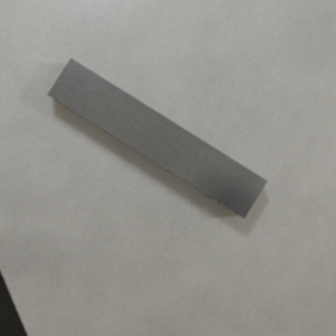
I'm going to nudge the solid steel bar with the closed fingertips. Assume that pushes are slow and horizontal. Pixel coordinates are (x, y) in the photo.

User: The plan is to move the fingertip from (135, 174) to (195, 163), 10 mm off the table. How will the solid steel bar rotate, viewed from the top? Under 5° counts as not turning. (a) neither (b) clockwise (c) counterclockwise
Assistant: c

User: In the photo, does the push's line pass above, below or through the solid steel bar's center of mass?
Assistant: Below it

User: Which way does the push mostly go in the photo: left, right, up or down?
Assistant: right
